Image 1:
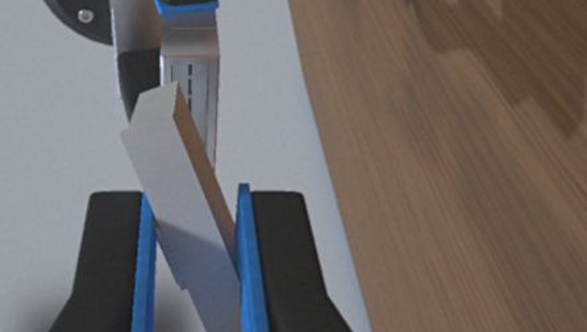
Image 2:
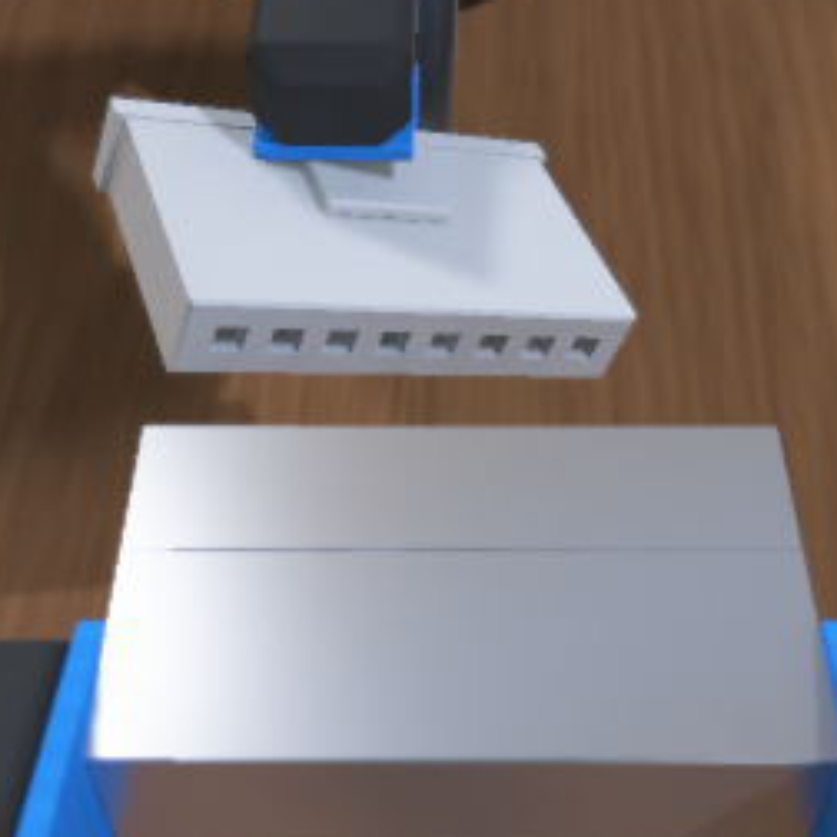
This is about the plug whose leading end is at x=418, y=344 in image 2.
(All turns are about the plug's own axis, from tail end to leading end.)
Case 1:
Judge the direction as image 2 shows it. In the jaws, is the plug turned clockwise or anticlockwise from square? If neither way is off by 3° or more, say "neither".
Clockwise
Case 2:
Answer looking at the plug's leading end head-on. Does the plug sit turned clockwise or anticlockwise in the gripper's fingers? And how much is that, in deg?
Clockwise, 21°
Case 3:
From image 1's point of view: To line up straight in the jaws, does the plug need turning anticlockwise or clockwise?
Clockwise
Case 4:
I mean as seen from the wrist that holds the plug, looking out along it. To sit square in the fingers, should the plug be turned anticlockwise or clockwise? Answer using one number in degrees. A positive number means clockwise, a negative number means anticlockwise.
21
